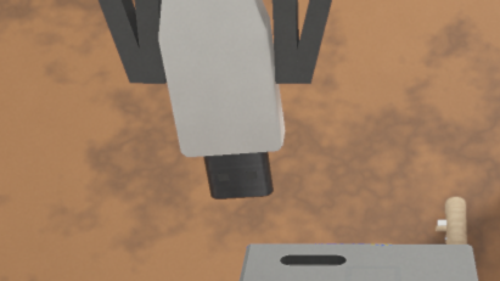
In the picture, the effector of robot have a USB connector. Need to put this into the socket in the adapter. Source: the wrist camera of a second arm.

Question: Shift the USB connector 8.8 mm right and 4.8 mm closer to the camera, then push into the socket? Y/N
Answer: No. Tilt the USB connector's tail end 5° right and 3° farther from the camera, pivoting on its leading end. Then make that move, and push it straight in.

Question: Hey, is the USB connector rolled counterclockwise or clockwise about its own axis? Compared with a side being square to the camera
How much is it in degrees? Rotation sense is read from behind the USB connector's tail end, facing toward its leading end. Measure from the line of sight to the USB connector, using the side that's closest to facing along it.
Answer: 10° clockwise

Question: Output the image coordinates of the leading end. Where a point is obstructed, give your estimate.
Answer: (242, 194)

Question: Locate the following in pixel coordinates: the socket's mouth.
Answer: (313, 260)

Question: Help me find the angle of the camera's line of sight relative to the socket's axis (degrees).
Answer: 62

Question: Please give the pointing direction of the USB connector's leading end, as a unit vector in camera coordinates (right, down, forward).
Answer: [0.08, 0.81, 0.58]

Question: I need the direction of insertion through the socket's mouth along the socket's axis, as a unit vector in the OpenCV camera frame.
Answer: [0.00, 0.85, 0.53]

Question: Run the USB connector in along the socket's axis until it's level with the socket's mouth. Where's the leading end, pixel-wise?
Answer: (245, 245)

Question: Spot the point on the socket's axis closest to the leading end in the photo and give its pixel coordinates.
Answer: (311, 207)
